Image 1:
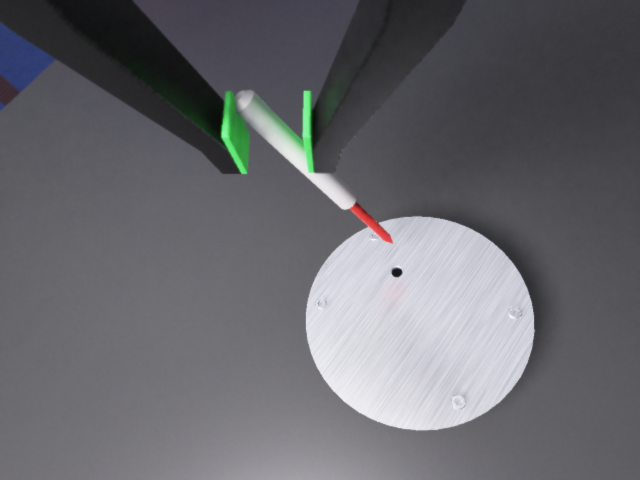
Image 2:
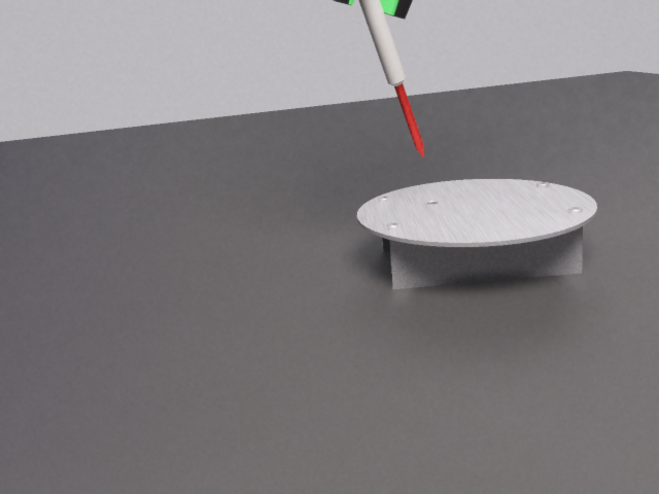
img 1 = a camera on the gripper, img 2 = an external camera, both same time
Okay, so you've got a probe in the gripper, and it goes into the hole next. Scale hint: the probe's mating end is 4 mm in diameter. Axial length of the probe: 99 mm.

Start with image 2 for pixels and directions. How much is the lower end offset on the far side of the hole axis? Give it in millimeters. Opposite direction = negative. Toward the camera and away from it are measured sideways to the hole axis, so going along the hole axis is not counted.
3.6
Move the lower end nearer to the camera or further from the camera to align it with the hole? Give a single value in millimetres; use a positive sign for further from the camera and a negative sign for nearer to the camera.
-3.6
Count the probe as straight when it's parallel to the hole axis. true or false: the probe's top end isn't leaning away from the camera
true
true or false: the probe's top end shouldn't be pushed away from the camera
false
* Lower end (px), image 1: [392, 243]
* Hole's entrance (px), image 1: [396, 271]
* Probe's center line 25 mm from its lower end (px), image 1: [365, 217]
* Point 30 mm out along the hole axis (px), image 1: [389, 242]
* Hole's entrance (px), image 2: [432, 202]
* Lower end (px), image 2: [423, 157]
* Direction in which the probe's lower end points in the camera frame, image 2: [0.36, 0.80, 0.48]
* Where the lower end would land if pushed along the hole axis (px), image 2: [425, 200]
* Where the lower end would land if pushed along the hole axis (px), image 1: [397, 263]
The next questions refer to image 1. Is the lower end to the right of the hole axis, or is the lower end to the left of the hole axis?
Right
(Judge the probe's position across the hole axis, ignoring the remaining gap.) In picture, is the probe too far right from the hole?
Yes
